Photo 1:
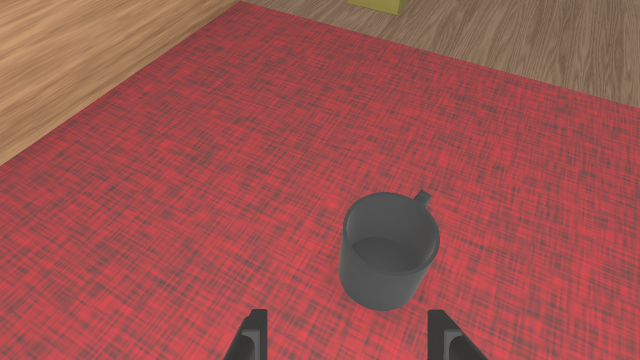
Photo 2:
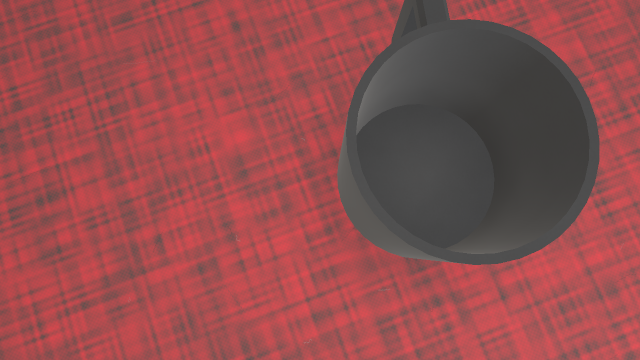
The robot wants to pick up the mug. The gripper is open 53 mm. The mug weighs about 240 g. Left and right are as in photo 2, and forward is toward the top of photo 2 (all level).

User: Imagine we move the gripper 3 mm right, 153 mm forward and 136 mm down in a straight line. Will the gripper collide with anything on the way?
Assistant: No.
